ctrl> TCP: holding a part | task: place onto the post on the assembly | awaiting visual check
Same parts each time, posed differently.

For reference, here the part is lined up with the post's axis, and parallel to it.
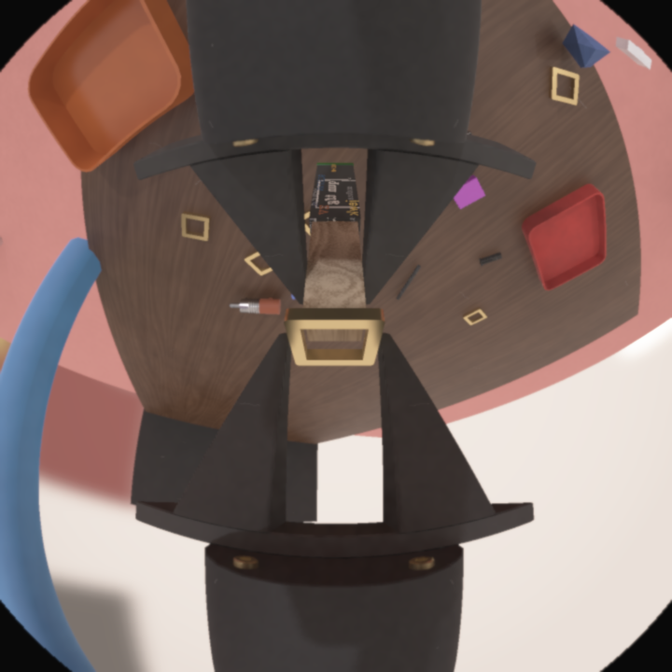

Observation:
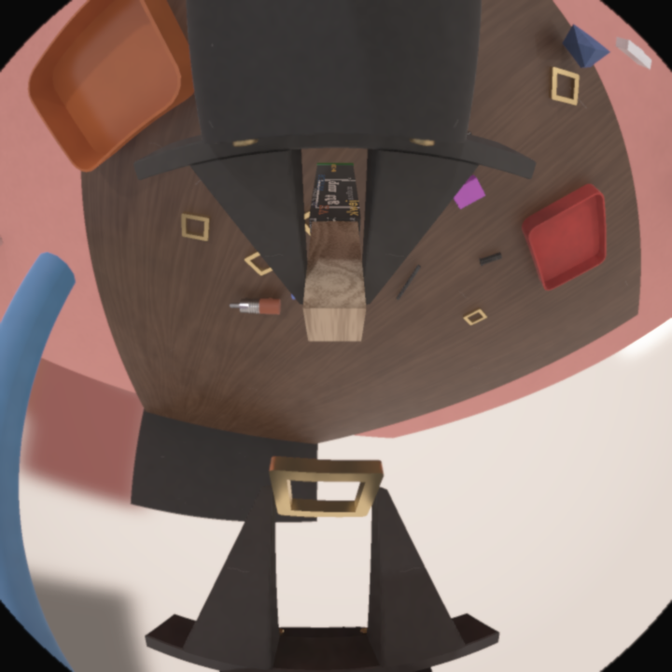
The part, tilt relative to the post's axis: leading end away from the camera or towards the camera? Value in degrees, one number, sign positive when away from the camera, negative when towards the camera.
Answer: +29
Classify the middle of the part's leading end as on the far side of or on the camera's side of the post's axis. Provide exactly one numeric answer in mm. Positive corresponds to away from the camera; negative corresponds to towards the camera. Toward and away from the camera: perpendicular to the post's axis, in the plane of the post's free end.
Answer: +7.9
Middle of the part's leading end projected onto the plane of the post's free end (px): (326,338)
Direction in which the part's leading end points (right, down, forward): [-0.03, -0.48, 0.88]

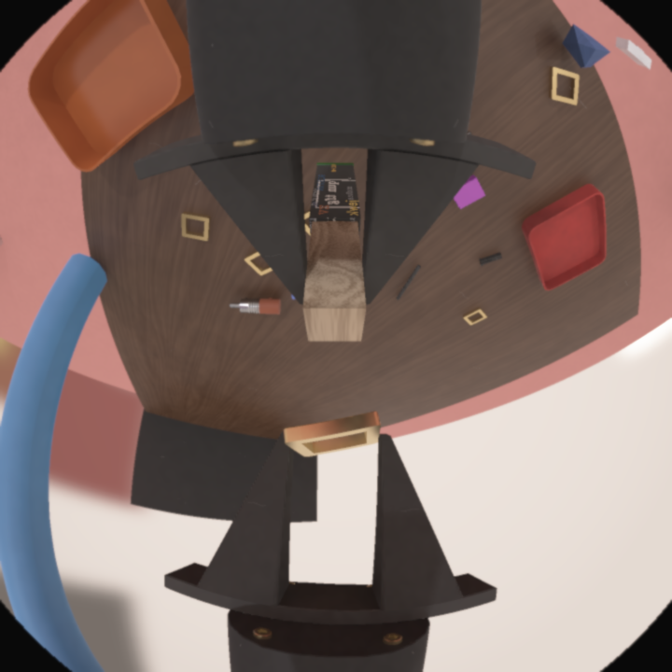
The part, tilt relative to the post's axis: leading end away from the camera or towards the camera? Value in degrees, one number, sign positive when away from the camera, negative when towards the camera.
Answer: +3
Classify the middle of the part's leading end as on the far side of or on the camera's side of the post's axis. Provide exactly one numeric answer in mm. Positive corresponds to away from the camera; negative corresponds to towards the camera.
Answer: +16.9
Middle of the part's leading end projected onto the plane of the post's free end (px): (335,349)
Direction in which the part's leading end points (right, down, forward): [-0.17, -0.81, 0.57]

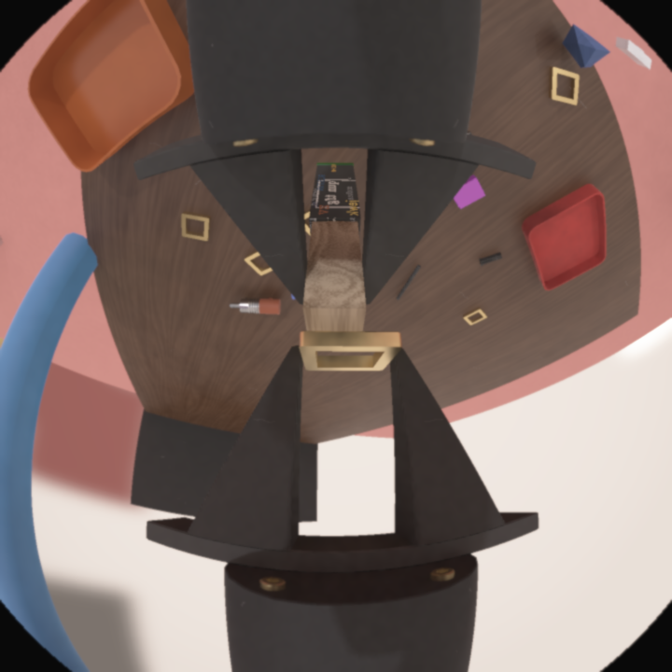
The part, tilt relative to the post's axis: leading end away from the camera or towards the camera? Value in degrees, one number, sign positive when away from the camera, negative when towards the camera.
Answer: -12
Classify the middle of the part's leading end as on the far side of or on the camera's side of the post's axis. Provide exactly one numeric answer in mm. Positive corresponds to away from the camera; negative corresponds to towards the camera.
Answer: +1.3
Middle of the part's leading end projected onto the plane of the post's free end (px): (346,328)
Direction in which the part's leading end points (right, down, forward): [-0.01, -0.94, 0.35]

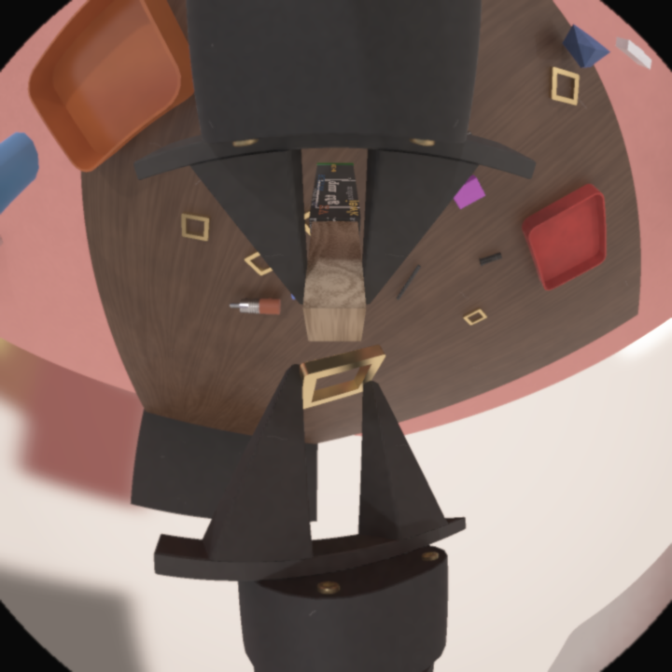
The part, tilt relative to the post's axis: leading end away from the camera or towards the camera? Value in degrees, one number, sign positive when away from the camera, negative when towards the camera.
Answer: +1
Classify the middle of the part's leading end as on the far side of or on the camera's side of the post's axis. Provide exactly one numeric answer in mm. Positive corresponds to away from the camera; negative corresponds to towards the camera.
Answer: +15.4
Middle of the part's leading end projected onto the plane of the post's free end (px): (335,348)
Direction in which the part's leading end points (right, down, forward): [-0.36, -0.78, 0.51]

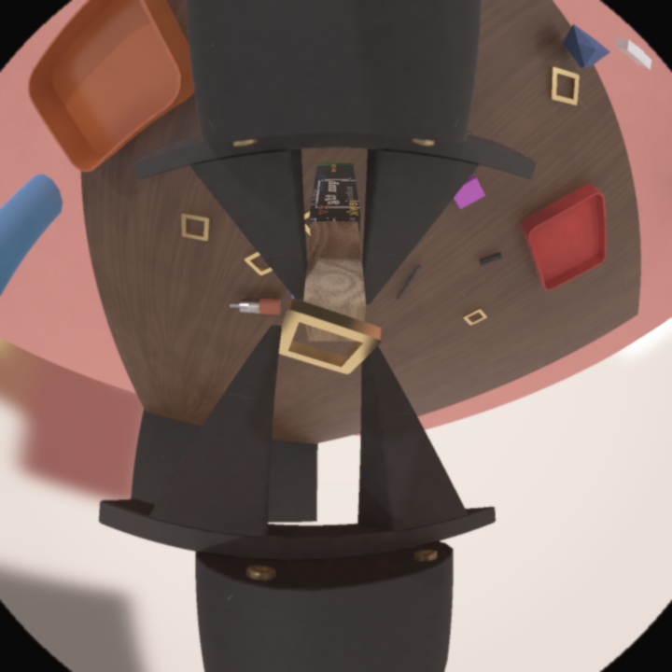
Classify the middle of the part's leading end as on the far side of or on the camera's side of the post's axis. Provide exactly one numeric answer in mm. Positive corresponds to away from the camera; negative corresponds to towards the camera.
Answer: +0.4
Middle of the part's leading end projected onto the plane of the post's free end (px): (325,326)
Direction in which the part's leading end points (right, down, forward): [0.17, -0.83, 0.53]

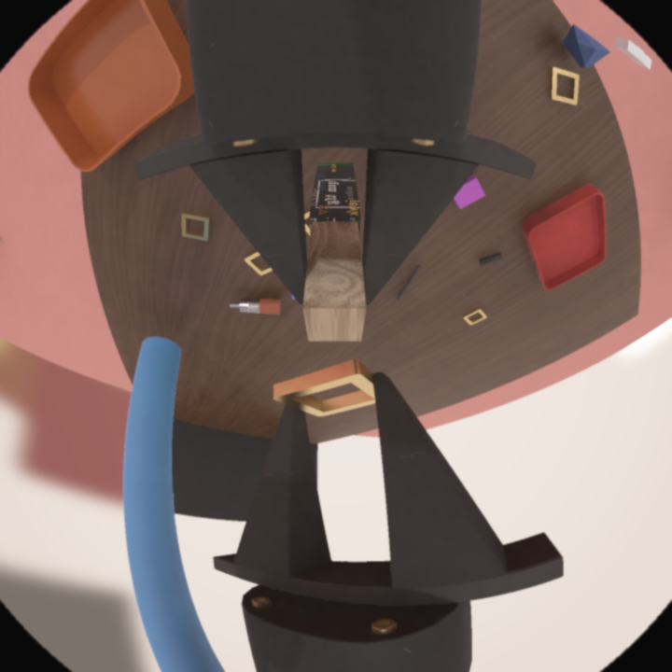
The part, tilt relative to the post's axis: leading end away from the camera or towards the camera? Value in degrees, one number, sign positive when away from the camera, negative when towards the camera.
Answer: 0
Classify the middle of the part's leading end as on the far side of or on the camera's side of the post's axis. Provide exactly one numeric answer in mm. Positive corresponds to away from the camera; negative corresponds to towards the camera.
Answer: +7.2
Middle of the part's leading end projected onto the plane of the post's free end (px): (334,337)
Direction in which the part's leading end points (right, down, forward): [-0.10, -0.84, 0.53]

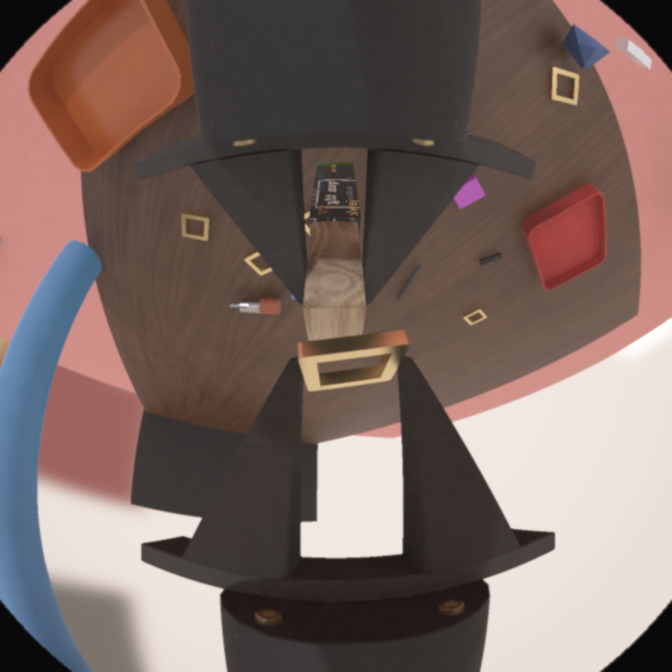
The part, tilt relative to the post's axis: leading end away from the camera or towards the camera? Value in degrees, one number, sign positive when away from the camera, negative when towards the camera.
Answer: -4
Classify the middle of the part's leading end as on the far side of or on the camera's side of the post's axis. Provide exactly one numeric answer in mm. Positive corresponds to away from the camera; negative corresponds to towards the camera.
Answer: -3.3
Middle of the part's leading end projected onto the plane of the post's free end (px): (349,320)
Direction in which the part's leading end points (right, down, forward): [-0.14, -0.87, 0.47]
